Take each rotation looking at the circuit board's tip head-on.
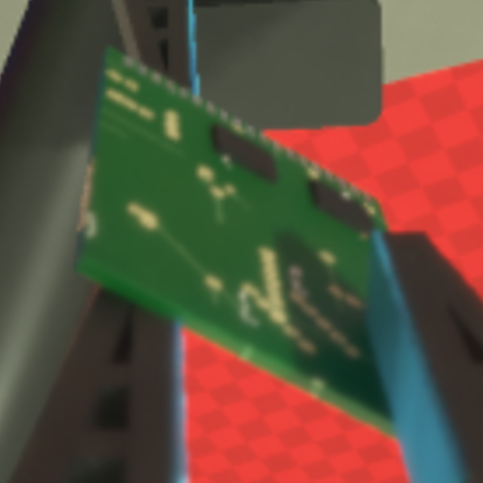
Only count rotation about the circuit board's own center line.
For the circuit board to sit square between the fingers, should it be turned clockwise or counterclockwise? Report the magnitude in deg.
Clockwise, 31 deg
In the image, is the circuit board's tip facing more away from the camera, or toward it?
Away
